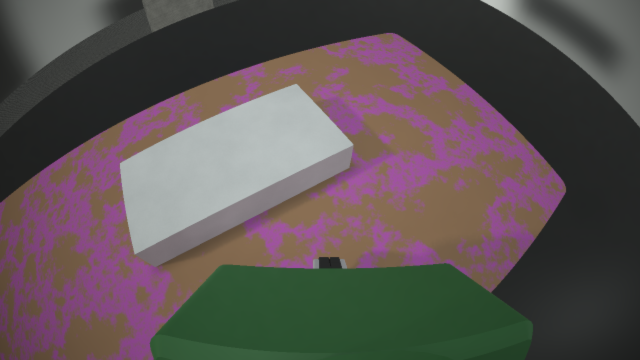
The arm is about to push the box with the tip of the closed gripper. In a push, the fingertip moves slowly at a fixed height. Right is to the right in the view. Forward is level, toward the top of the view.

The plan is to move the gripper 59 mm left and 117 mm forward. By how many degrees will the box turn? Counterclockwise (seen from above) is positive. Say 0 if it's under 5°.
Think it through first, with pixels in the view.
The push goes from [328, 268] to [256, 126].
In the view, it goes mostly up.
The center of mass is at [227, 164]. Projected to the push's height, it's at [226, 160].
The push's line passes right of the center of mass.
Pushing up, right of the center of mass, turns it counterclockwise.
Answer: 36
